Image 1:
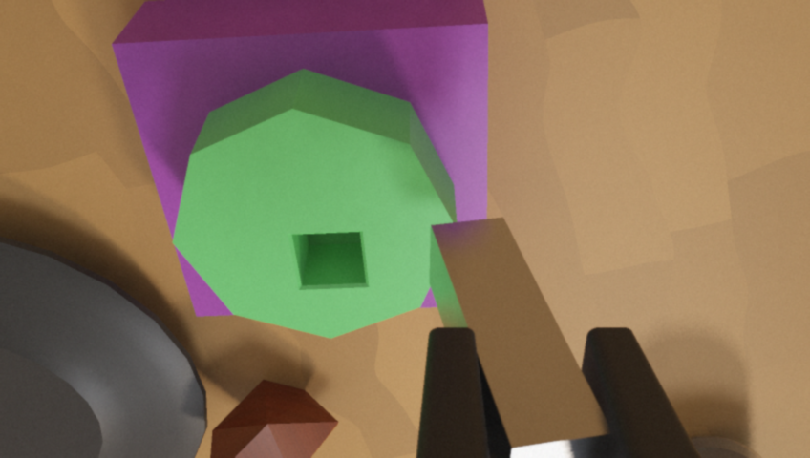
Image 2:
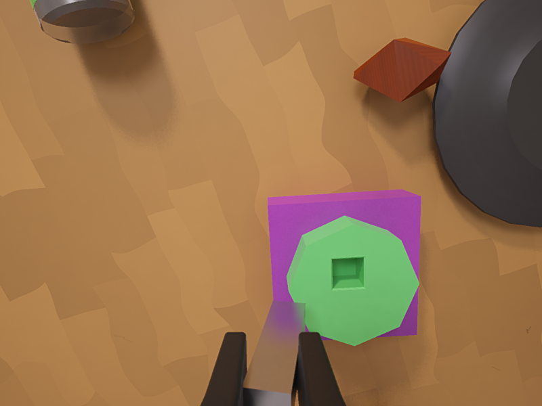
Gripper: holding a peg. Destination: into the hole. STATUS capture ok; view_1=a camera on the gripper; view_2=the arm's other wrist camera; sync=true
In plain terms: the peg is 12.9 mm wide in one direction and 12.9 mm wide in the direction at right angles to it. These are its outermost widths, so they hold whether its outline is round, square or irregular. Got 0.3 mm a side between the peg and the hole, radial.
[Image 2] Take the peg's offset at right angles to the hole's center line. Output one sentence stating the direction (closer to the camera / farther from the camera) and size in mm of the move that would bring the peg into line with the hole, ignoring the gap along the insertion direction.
Move it 3.6 mm closer to the camera.
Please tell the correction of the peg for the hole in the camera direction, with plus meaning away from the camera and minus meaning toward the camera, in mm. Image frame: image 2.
-3.6 mm
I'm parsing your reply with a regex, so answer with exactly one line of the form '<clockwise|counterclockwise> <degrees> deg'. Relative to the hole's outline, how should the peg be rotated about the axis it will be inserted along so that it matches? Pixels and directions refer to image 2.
counterclockwise 3.4 deg
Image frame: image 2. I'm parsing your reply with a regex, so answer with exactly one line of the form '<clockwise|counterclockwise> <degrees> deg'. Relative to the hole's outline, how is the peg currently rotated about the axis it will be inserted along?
clockwise 3.4 deg
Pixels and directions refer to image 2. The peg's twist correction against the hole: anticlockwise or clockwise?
The twist correction is anticlockwise.
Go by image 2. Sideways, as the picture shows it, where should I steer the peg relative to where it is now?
Further right
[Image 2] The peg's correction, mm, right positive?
28.8 mm
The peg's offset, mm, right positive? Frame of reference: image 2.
-28.8 mm
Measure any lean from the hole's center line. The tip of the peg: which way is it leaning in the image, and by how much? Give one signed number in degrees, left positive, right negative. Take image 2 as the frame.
-10.7°
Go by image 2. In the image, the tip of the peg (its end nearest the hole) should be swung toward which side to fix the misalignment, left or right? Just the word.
left
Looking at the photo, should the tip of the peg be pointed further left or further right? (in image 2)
It should be pointed further left.
